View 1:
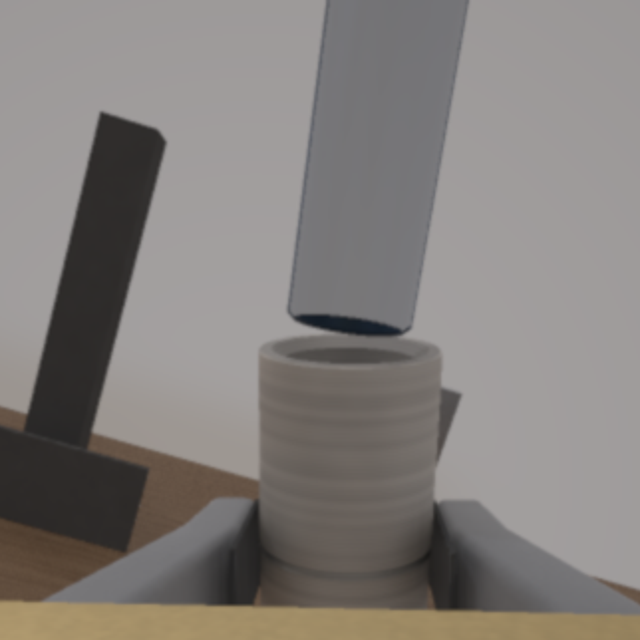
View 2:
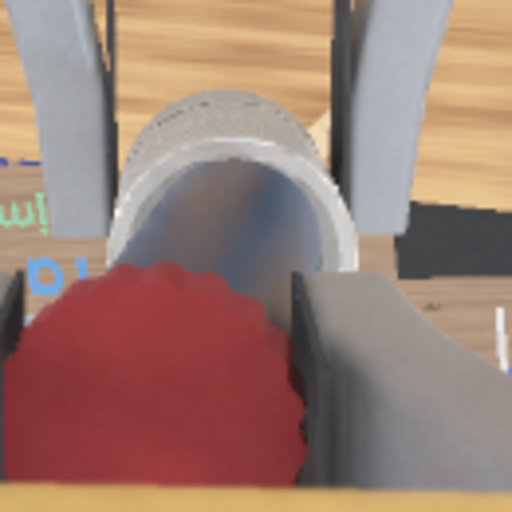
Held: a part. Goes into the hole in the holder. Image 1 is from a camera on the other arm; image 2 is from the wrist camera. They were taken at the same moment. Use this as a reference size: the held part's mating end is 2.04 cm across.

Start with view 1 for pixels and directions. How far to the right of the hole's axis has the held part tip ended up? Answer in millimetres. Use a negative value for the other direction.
0

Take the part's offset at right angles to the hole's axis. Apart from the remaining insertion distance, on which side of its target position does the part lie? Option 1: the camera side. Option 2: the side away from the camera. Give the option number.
1

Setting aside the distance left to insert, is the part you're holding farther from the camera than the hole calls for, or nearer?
Nearer

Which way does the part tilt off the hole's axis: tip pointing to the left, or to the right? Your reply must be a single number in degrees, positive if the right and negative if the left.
-7

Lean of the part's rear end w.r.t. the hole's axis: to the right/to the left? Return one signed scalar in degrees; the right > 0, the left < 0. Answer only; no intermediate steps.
7
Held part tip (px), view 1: (348, 324)
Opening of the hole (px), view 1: (349, 348)
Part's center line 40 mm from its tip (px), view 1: (388, 56)
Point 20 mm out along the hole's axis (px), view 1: (353, 224)
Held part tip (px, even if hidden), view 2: (235, 240)
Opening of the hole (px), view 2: (231, 261)
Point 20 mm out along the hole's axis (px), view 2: (236, 299)
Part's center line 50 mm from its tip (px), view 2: (184, 351)
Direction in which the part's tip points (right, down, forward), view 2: [0.21, -0.20, 0.96]
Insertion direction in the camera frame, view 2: [0.09, -0.20, 0.98]
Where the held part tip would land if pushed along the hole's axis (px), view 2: (234, 233)
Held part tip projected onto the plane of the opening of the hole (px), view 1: (347, 352)
